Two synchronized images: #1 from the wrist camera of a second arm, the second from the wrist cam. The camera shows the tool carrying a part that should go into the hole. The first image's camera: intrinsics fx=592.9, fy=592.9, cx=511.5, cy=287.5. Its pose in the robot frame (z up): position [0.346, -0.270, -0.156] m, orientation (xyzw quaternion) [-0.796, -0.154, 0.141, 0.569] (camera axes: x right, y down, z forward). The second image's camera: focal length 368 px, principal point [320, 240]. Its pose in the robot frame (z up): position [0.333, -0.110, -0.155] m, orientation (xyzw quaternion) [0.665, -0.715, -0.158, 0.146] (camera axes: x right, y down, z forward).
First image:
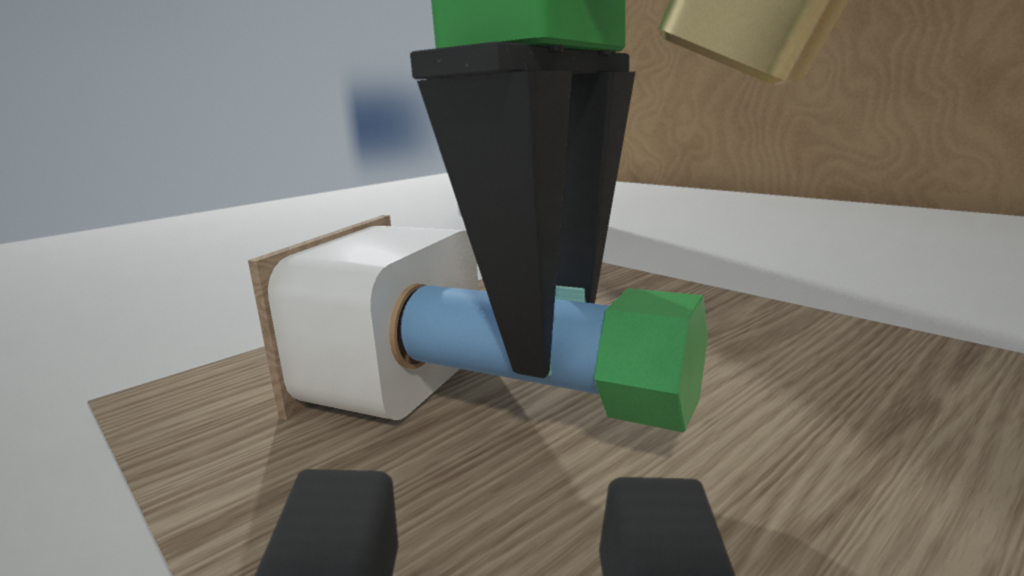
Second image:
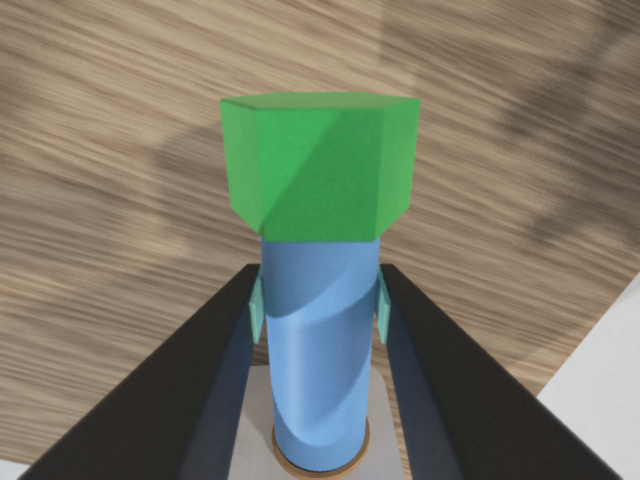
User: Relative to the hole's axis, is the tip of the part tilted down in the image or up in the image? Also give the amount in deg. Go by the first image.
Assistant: 1° up
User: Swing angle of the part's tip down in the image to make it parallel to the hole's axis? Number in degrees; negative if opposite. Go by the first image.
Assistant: 1
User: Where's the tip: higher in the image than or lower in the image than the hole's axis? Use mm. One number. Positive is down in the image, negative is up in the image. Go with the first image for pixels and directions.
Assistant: -1.5
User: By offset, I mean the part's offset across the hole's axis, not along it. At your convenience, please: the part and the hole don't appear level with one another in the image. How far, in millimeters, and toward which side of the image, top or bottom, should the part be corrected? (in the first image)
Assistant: Toward the bottom, 1.5 mm
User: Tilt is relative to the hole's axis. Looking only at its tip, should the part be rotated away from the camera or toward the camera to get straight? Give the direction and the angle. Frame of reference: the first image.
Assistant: Toward the camera, 4°
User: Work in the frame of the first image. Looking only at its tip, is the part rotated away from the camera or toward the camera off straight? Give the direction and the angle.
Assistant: Away from the camera, 4°
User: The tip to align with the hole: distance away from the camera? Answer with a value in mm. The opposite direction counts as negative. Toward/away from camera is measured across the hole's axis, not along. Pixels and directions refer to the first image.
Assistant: 0.6
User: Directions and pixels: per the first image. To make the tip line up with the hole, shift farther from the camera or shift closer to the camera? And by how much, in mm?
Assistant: 0.6 mm farther
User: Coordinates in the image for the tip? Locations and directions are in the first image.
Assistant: [421, 322]
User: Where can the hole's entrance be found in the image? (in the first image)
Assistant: [419, 326]
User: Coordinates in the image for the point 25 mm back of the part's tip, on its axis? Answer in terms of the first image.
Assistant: [480, 331]
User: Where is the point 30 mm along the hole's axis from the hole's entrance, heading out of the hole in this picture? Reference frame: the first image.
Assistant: [493, 336]
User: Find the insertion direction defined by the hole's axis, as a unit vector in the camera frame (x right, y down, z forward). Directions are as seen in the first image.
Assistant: [-0.91, -0.08, 0.40]
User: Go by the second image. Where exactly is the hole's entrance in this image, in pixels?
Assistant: [320, 428]
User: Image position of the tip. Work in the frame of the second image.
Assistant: [319, 431]
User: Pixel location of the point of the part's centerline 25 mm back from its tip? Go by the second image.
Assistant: [319, 370]
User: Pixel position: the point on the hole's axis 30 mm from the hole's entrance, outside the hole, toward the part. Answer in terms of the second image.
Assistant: [312, 355]
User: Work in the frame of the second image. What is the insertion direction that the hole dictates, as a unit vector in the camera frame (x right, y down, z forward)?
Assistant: [0.07, 0.90, 0.42]
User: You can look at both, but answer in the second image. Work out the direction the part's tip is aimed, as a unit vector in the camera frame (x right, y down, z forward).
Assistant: [0.00, 0.90, 0.43]
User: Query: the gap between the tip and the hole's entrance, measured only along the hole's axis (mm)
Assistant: 1.0
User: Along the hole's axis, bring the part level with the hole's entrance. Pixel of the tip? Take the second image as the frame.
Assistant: [320, 433]
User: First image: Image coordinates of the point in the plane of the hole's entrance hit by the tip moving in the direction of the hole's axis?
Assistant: [418, 322]
